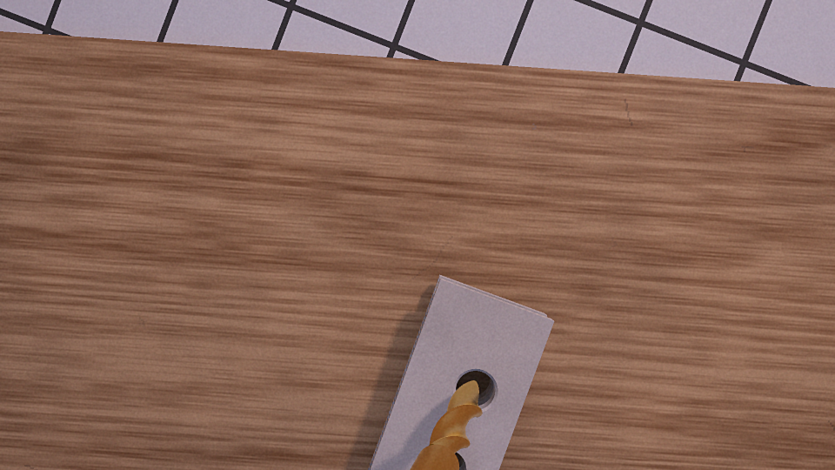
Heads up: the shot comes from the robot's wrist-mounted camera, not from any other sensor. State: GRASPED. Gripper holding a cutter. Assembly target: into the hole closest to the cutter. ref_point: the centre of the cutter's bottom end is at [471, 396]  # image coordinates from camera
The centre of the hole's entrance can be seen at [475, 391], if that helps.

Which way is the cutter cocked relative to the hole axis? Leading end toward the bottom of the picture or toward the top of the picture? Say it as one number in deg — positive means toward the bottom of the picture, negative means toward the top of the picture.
-3
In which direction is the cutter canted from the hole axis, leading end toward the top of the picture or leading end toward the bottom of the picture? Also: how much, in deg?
Up, 3°
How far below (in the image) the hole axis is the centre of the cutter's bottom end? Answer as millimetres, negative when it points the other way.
-0.3
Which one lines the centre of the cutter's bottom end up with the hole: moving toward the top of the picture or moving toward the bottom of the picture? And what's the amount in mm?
Down, 0.3 mm
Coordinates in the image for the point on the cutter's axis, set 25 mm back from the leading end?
[459, 421]
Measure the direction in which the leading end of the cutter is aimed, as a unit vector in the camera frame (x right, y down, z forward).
[0.20, -0.07, 0.98]
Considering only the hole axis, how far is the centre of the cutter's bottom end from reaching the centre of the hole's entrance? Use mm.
Hard to tell when looking along the axis: about 0 to 14 mm. A look from the side would settle it.
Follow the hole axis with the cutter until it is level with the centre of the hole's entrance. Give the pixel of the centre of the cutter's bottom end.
[469, 390]
